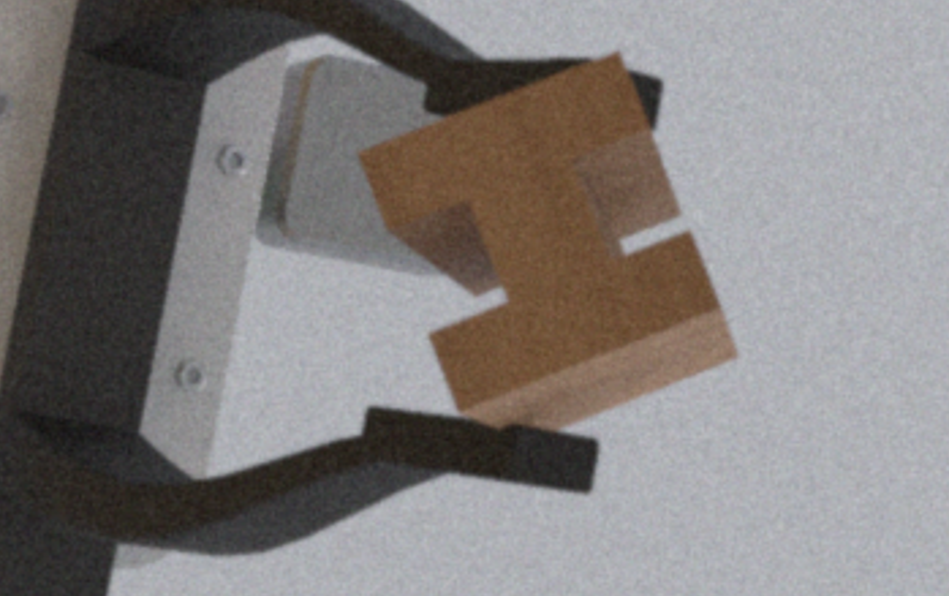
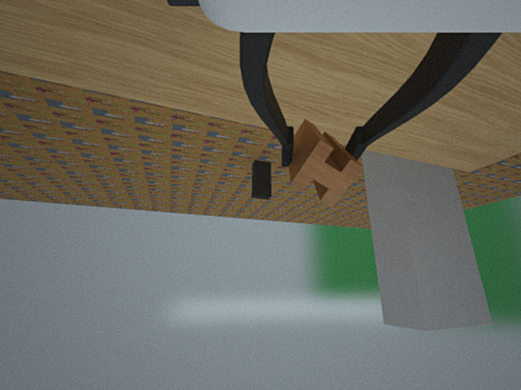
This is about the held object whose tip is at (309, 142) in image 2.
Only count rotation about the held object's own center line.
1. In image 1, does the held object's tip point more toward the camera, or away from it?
Toward
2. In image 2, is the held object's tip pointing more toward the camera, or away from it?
Away
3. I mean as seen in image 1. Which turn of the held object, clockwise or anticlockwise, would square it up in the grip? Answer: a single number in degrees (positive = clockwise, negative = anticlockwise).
31.3
